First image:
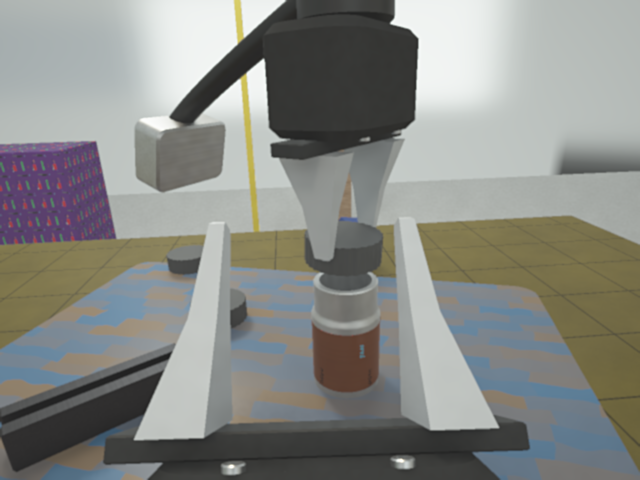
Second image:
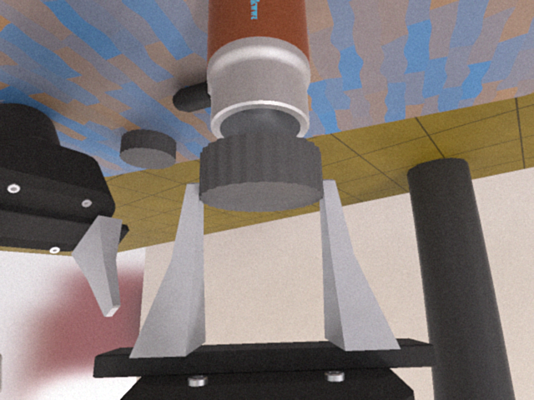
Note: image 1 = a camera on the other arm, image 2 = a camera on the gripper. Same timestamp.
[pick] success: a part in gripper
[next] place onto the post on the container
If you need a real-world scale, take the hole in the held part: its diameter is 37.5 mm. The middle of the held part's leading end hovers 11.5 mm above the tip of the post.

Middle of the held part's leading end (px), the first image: [342, 259]
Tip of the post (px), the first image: [345, 279]
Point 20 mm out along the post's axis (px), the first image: [345, 245]
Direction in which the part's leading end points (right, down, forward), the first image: [-0.01, 0.93, 0.38]
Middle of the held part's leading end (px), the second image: [260, 157]
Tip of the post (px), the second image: [260, 130]
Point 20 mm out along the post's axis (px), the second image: [261, 181]
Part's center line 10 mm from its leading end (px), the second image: [261, 185]
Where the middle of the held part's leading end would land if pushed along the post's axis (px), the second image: [259, 128]
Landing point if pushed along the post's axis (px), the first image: [343, 278]
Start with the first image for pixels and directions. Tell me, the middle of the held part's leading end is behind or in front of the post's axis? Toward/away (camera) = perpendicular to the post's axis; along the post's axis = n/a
Behind
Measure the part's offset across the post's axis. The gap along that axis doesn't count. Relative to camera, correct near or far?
Near
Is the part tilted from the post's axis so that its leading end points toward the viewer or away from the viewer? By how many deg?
1.8° away
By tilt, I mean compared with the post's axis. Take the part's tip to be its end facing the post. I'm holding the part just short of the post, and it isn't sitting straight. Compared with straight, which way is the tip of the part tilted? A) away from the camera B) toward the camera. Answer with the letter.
A
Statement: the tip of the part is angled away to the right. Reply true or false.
false
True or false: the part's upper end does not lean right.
false
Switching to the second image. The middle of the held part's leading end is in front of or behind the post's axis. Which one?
In front
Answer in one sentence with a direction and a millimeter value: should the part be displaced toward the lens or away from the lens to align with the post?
It should be displaced 2 mm away from the lens.
